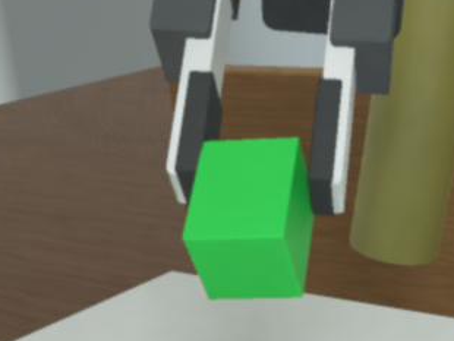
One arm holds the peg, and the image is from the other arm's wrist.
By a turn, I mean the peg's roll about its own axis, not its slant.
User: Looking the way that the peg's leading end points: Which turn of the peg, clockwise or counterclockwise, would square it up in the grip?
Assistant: Counterclockwise
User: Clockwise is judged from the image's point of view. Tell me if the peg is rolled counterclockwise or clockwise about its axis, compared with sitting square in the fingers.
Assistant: Counterclockwise
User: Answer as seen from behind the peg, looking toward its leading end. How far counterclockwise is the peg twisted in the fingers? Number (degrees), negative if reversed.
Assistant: -8
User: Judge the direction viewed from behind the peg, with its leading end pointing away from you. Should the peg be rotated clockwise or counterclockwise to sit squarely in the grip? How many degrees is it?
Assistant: Counterclockwise, 8 degrees
